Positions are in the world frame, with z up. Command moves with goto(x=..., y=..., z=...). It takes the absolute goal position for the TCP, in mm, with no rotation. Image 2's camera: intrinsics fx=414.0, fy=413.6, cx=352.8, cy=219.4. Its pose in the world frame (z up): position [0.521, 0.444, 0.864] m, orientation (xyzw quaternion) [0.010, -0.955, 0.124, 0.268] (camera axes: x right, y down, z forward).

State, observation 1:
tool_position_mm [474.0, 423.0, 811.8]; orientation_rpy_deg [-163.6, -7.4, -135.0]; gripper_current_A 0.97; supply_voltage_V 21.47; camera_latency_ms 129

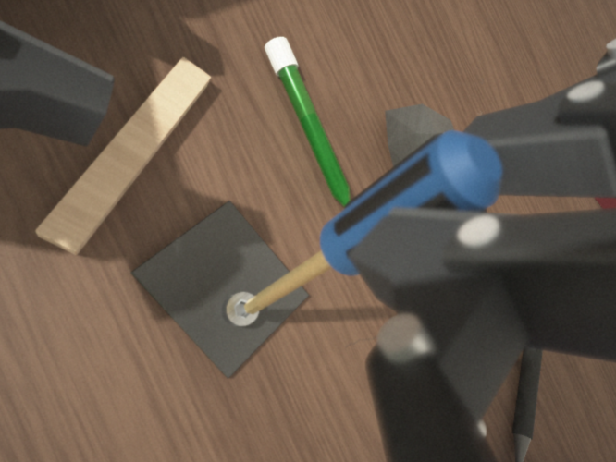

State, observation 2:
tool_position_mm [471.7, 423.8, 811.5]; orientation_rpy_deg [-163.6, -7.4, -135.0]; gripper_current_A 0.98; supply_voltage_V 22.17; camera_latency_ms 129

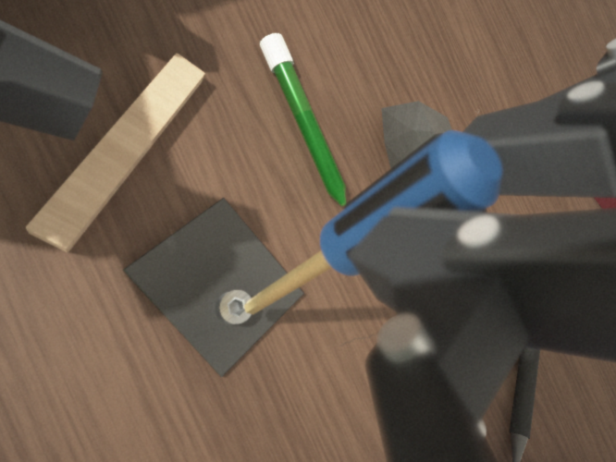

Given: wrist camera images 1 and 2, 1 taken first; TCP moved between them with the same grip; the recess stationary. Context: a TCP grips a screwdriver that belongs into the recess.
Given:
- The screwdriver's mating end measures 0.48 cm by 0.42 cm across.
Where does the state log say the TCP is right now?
[471.7, 423.8, 811.5]
